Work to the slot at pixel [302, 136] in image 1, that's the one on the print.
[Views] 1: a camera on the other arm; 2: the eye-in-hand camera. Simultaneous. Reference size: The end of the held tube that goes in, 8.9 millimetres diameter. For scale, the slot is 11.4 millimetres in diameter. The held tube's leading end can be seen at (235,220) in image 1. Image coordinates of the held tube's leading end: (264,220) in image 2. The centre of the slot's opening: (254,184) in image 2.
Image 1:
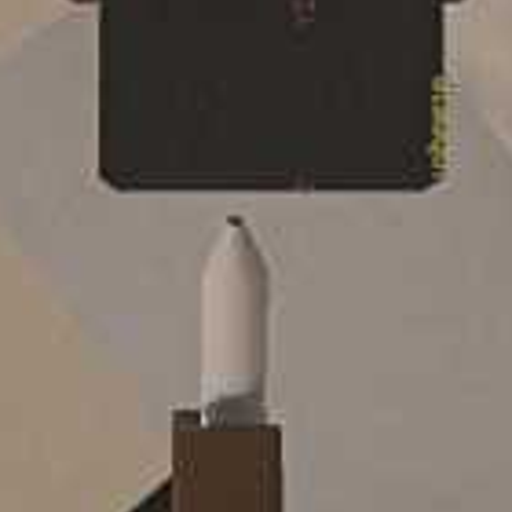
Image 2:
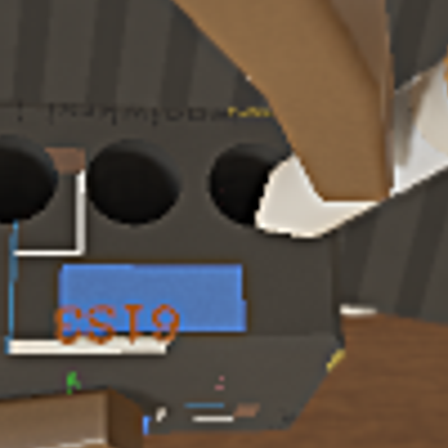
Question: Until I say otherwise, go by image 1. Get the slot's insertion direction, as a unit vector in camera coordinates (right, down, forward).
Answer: [0.00, -1.00, 0.03]

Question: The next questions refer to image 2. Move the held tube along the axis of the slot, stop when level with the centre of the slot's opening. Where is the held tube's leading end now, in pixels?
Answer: (253,250)

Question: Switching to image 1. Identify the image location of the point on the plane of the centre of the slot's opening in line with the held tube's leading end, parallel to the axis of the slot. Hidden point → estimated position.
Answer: (235,136)

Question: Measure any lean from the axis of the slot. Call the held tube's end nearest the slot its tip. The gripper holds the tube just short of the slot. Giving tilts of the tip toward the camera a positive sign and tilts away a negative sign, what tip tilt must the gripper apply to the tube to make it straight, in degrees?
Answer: -23°

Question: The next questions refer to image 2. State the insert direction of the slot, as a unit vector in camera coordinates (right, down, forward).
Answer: [-0.25, 0.37, 0.89]

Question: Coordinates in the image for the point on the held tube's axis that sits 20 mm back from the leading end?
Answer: (363,162)

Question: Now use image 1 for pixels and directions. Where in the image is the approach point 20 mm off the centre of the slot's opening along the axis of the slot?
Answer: (302,290)

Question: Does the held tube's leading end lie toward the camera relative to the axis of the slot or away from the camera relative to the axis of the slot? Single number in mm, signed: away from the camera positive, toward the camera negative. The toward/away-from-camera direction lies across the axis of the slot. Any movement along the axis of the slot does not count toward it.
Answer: -0.5

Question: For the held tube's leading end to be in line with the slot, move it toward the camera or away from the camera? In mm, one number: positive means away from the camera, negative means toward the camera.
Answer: +0.5

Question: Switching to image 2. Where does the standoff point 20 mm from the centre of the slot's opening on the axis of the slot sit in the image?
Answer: (276,118)

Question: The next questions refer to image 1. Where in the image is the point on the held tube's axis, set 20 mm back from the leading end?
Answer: (234,344)
